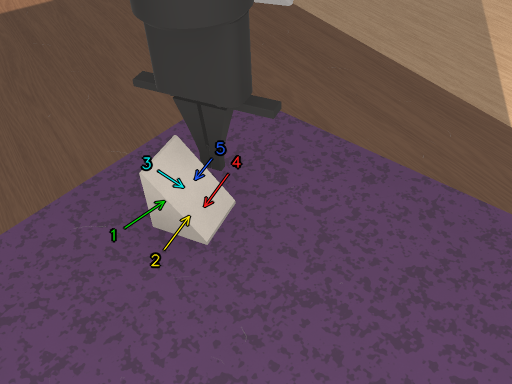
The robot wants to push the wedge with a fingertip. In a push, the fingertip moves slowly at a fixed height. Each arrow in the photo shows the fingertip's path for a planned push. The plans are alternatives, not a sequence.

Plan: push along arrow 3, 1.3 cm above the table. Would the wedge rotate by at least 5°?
Yes

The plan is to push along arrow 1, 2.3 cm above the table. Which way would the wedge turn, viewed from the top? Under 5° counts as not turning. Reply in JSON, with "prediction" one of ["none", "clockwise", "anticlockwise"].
{"prediction": "none"}

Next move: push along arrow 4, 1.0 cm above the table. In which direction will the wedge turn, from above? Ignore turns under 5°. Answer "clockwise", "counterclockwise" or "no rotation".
clockwise
